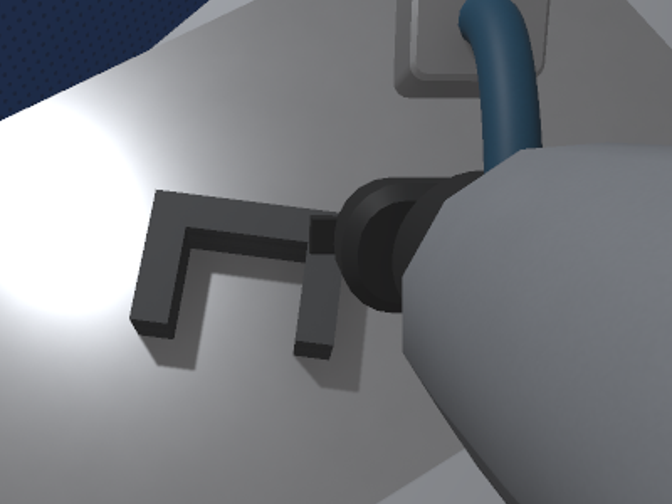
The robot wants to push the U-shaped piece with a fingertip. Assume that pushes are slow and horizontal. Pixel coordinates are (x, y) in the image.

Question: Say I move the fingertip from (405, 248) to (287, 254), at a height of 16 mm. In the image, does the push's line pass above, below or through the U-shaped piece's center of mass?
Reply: Through it

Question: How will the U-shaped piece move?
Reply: It slides along with almost no turn.
